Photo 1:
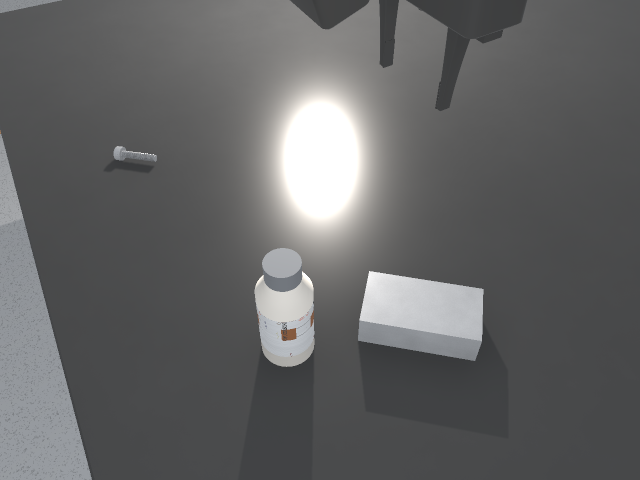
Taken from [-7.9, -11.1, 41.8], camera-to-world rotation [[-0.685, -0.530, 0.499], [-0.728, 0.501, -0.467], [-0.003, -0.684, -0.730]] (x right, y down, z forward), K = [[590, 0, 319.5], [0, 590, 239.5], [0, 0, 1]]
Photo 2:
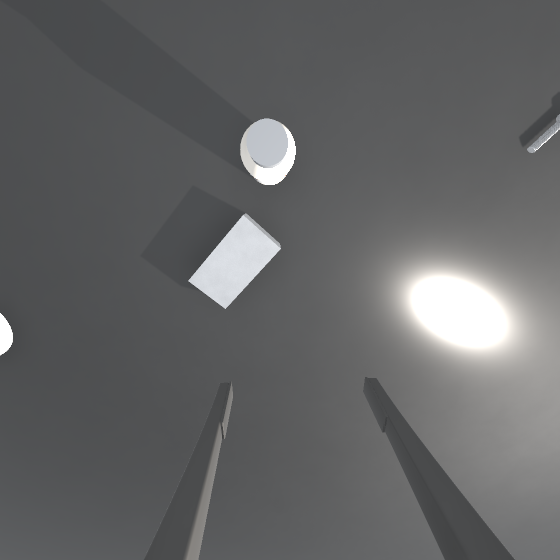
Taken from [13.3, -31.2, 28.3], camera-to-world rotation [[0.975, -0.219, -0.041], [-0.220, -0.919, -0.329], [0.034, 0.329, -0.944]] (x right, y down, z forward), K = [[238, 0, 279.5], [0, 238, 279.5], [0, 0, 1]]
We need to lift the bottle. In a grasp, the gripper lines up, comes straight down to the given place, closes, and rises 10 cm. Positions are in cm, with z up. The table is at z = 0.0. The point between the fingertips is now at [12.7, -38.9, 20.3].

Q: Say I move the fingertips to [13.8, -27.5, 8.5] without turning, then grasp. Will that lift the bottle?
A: Yes.

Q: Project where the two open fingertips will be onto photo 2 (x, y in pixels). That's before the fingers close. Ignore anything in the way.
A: [228, 142] and [304, 142]
